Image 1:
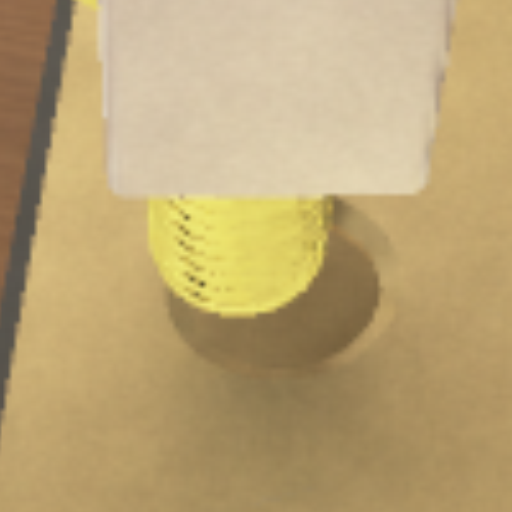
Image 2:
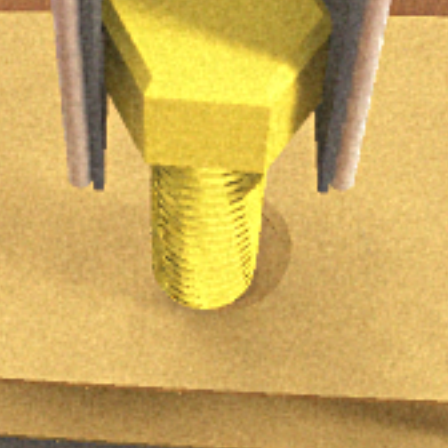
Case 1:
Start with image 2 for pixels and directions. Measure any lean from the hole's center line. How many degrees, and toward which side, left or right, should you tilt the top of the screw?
11 degrees, left
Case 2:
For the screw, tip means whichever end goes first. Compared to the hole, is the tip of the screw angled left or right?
Left.
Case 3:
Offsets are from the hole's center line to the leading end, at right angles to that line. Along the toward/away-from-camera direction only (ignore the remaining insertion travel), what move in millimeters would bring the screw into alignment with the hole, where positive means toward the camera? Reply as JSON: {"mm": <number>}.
{"mm": -2.6}
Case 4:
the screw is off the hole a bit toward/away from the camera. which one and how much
toward, 2.6 mm
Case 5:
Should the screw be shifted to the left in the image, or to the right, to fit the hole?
It should be shifted to the right.
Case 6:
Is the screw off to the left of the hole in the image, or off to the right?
It's off to the left.
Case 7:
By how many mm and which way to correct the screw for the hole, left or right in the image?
3.9 mm right
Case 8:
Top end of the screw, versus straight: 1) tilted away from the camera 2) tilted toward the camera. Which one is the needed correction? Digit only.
2
